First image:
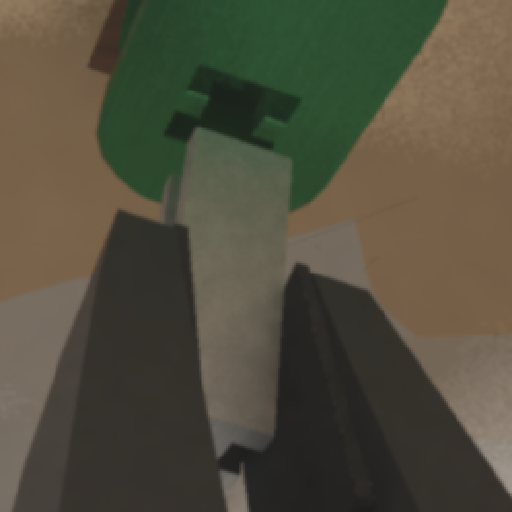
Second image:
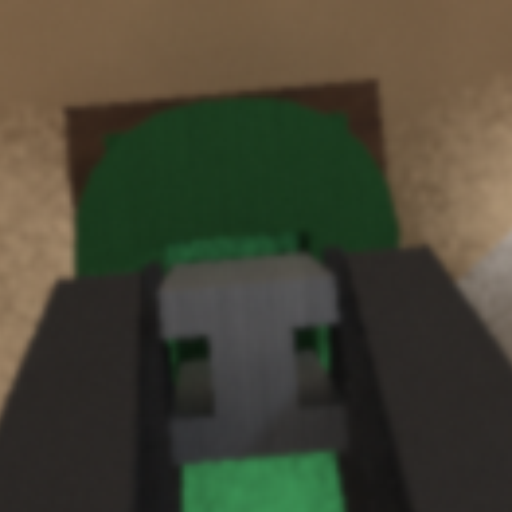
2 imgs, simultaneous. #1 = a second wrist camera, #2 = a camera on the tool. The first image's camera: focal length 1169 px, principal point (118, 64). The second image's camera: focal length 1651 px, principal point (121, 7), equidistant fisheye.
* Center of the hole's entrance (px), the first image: (231, 118)
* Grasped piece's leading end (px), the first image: (226, 173)
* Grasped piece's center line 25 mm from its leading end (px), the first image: (204, 359)
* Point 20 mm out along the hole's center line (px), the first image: (215, 247)
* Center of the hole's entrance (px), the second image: (242, 308)
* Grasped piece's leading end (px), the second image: (245, 325)
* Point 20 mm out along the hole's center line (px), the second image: (246, 328)
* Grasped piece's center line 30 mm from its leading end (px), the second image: (252, 364)
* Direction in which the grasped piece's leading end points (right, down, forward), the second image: [0.06, 0.10, 0.99]
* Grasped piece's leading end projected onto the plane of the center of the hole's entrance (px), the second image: (243, 315)
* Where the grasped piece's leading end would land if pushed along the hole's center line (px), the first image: (233, 114)

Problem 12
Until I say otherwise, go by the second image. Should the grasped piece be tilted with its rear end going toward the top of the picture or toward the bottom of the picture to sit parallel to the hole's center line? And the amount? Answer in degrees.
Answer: 0°

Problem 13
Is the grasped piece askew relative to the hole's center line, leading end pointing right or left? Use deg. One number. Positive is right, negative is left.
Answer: 0

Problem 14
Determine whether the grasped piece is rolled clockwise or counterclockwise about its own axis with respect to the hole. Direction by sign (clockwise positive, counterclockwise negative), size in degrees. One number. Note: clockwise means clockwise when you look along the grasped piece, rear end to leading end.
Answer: 0

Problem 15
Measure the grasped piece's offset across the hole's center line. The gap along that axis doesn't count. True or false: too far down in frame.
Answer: True

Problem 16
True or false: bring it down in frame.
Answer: False
